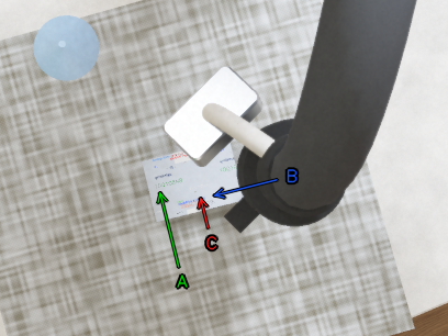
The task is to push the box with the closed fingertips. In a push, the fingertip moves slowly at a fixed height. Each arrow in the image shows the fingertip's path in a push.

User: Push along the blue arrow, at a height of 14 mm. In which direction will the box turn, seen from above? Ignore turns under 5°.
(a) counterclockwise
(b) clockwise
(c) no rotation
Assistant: b
